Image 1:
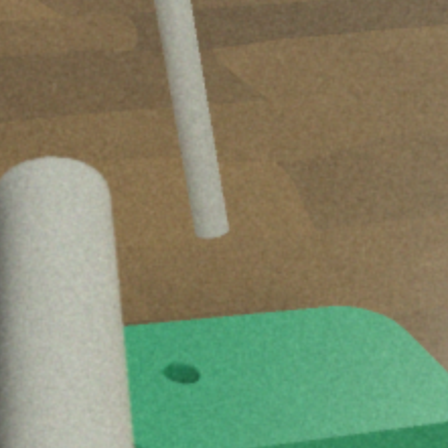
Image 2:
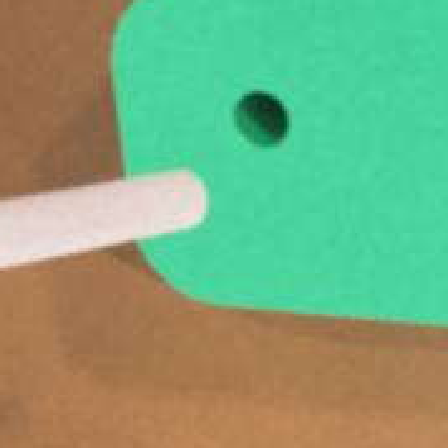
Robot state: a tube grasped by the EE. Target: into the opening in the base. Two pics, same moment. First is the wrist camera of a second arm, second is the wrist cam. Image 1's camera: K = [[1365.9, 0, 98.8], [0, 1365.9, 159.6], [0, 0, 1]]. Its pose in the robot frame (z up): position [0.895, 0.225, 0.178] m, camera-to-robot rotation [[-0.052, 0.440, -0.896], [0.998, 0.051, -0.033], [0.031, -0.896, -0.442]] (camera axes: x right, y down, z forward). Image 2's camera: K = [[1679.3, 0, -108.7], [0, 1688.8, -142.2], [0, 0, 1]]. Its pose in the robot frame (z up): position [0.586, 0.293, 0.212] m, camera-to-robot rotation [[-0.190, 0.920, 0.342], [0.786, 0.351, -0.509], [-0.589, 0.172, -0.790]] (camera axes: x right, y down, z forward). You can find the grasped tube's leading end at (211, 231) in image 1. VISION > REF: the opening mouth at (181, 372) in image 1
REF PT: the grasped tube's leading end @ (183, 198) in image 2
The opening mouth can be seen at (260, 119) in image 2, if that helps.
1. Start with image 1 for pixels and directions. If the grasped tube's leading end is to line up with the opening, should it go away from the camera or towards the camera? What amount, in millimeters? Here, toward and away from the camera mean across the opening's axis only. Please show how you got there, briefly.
Image 1: tip at (211, 231), opening at (181, 372)
Image 2: tip at (183, 198), opening at (260, 119)
Let g be the gap along the axis, d the offset away from image 1's camera, and s the offset to the right in image 1
s ≈ 1.2 mm
In image 1 it looks 26.0 mm out along the axis: 0.84 g + 0.54 d = 26.0
In image 2 it looks 11.9 mm out along the axis: 0.44 g - 0.84 d - 0.32 s = 11.9
Solving: g = 30.2 mm, d = 1.2 mm
Answer: towards, 1.2 mm
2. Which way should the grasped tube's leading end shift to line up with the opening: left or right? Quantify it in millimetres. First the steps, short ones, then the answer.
Tip at (211, 231), opening at (181, 372)
Gap along the axis ≈ 30.0 mm
Pushed straight in, it lands at (188, 369)
Its miss has a component of 6.5 px right
Scale that way ≈ 5.25 px/mm
Offset = 6.5 / 5.25 = 1.2 mm
Answer: left, 1.2 mm
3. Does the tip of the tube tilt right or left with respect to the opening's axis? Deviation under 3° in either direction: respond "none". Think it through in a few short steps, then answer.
Tip at (211, 231)
30 mm back along its center line: (185, 75)
If it were straight, that would be at (237, 79)
The difference has a component of 52.9 px left
At about 5.73 px/mm, that's 52.9 / 5.73 = 9.2 mm
Its rear end leans asin(9.2 / 30) = 18° that way, so its tip points right
Answer: right
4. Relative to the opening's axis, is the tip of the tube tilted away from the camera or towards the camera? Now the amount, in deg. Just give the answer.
towards, 4°
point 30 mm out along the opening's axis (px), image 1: (204, 233)
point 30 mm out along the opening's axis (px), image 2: (169, 202)
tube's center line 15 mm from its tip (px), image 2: (95, 215)
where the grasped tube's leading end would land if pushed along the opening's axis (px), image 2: (272, 116)
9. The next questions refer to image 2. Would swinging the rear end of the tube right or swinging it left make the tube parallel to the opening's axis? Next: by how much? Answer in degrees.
right, 16°
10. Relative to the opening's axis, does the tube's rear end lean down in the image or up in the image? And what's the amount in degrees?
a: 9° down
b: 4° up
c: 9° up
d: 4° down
c
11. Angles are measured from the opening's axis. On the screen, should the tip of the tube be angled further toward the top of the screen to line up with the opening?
Yes
